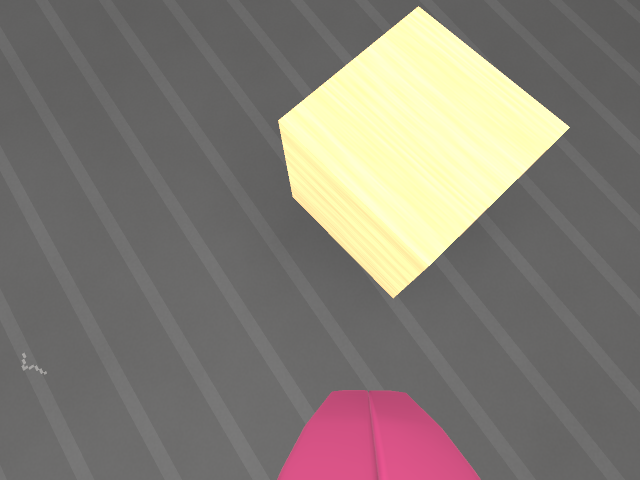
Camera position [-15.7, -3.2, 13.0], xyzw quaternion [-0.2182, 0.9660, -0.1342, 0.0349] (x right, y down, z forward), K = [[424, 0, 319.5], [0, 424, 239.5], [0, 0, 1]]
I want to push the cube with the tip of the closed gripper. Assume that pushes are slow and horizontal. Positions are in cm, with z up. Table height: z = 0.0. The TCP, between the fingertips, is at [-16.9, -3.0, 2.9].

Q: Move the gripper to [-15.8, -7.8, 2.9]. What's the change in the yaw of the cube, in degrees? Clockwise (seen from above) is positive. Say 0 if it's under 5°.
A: -9
